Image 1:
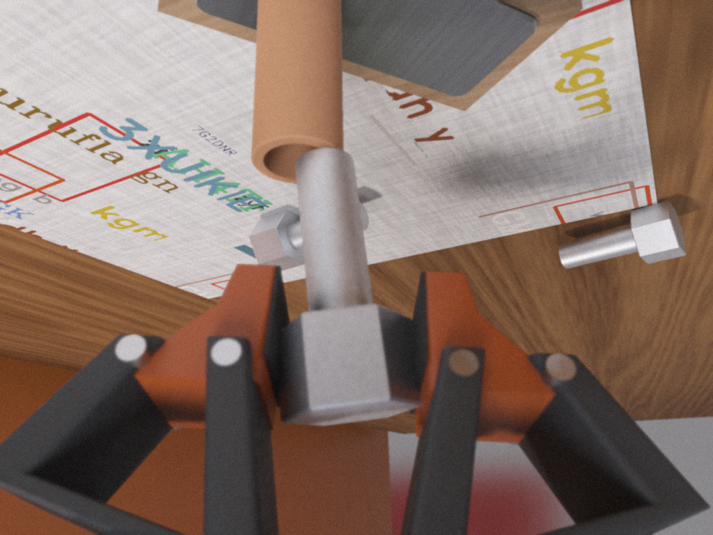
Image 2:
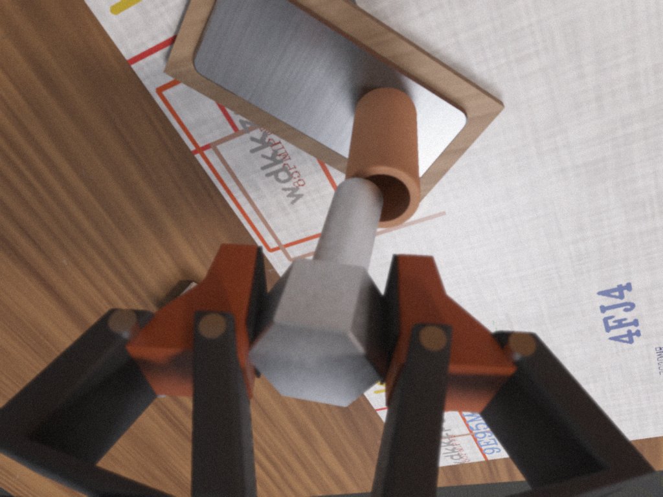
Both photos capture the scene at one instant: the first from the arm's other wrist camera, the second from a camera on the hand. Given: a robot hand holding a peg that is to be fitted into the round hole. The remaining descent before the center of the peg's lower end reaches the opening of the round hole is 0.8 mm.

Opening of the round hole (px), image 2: (381, 198)
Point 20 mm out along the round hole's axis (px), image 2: (378, 249)

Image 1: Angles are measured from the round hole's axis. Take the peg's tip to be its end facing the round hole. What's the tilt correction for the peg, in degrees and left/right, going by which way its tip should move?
5° right

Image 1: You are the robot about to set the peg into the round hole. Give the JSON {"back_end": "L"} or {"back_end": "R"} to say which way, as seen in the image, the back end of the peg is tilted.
{"back_end": "R"}

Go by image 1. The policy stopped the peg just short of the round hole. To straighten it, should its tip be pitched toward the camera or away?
Its tip should be pitched toward the camera.

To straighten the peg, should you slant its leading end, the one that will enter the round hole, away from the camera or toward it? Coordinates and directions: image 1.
toward
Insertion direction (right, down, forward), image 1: [-0.02, -0.94, 0.35]
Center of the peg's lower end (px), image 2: (358, 198)
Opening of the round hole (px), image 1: (297, 162)
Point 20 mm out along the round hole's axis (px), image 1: (296, 248)
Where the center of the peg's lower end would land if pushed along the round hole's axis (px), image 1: (324, 161)
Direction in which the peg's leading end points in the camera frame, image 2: [0.20, -0.65, 0.73]
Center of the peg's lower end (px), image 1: (324, 164)
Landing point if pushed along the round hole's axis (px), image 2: (358, 196)

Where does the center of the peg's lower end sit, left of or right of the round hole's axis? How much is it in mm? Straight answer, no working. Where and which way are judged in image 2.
5.7 mm left

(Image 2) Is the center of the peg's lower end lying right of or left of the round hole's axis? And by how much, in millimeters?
5.7 mm left
